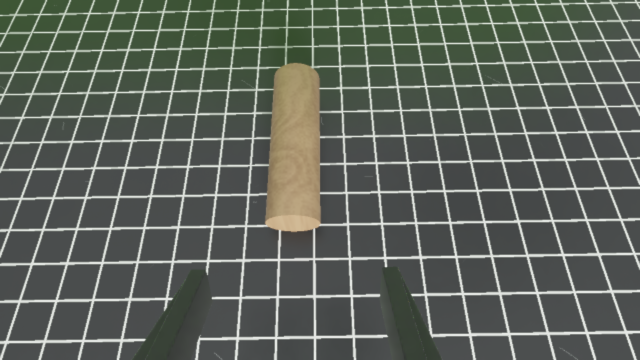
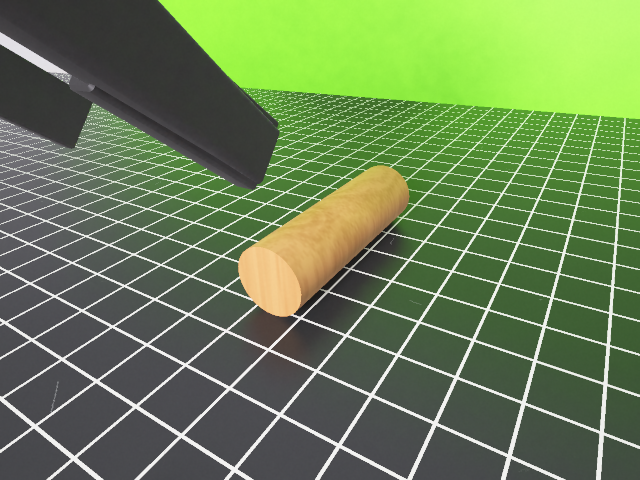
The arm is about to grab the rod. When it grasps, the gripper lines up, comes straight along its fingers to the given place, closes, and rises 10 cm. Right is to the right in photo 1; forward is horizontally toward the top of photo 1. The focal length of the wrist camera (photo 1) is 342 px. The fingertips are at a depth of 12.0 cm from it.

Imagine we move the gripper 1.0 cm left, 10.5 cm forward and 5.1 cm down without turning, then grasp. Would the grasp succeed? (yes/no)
no
